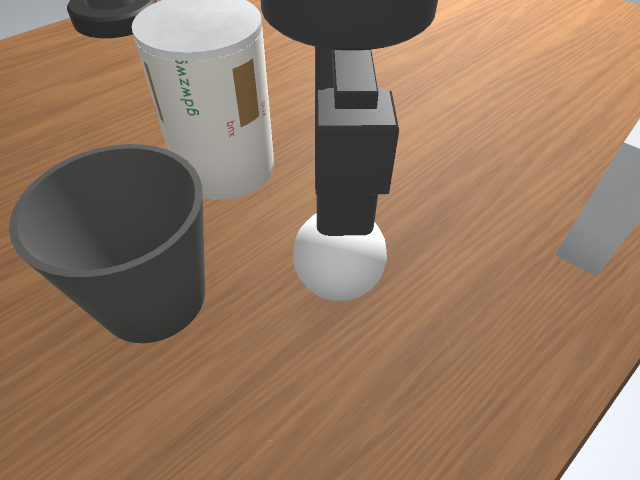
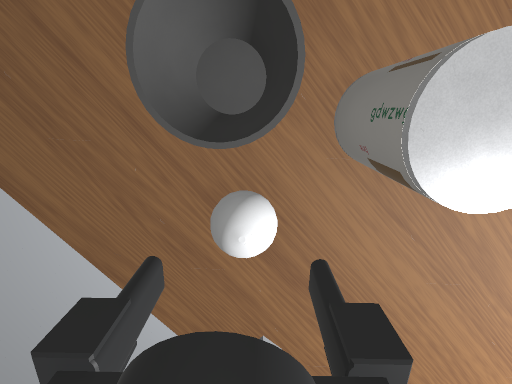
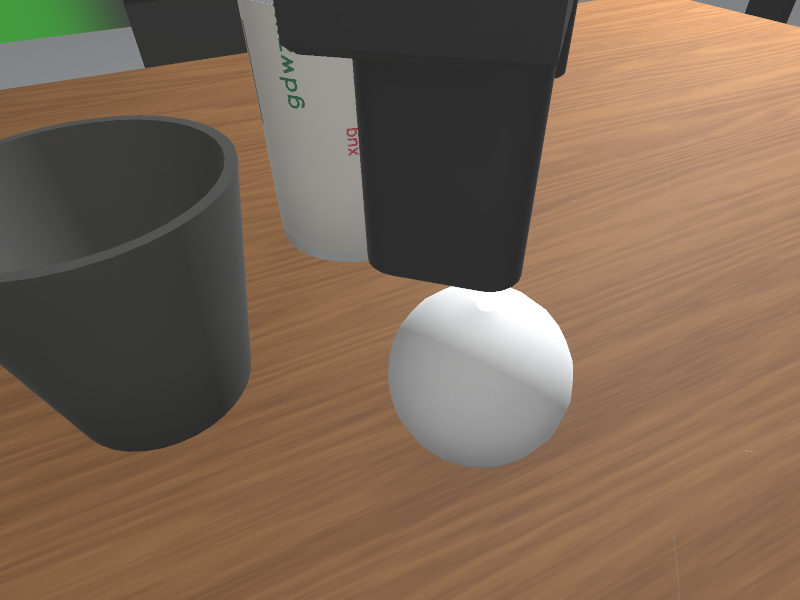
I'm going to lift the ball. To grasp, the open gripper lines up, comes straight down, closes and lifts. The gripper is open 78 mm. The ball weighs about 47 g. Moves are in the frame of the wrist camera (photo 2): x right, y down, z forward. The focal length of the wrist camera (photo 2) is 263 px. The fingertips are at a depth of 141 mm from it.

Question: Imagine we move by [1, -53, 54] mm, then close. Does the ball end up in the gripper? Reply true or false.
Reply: false

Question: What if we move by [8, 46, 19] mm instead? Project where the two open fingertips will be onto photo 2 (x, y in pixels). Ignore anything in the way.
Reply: [187, 340] and [315, 342]

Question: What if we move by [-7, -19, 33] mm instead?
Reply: [170, 229] and [287, 231]
